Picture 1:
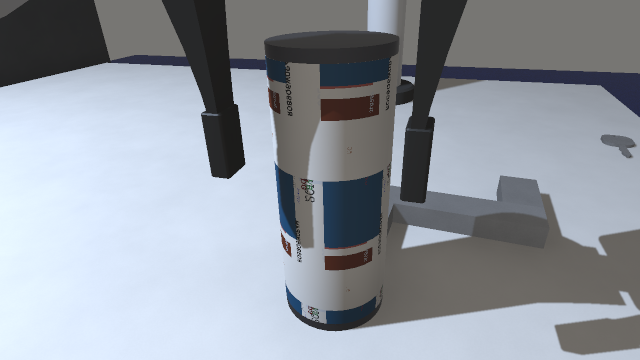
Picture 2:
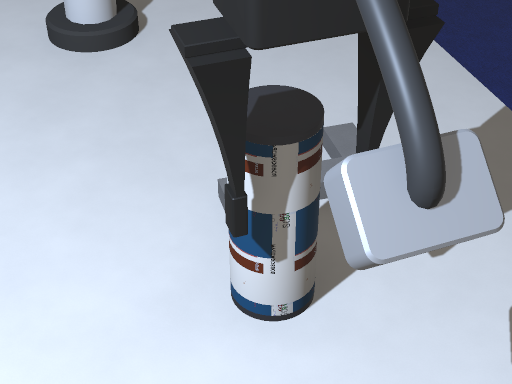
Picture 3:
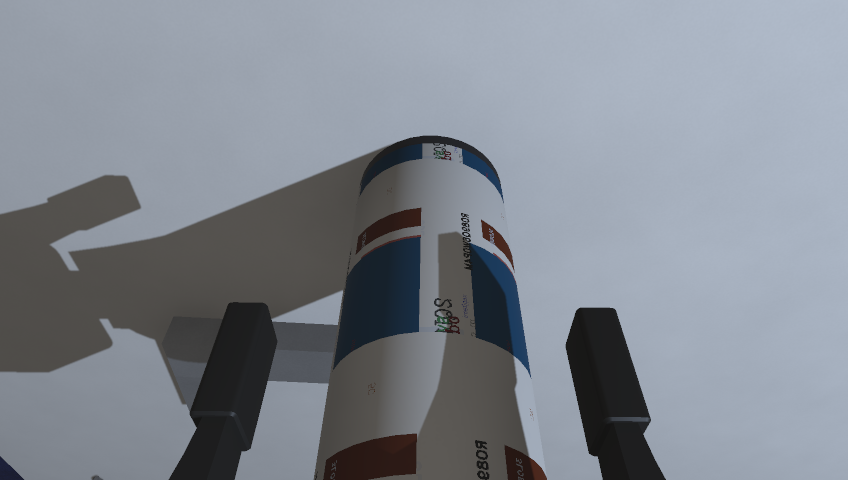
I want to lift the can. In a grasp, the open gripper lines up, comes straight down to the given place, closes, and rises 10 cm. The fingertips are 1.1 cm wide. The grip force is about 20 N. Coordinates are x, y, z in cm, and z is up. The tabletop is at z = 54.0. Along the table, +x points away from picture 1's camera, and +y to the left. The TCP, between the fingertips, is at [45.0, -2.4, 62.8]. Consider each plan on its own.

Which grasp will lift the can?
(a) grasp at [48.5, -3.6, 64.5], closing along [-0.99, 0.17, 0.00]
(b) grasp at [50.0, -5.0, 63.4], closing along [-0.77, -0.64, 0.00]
(a)
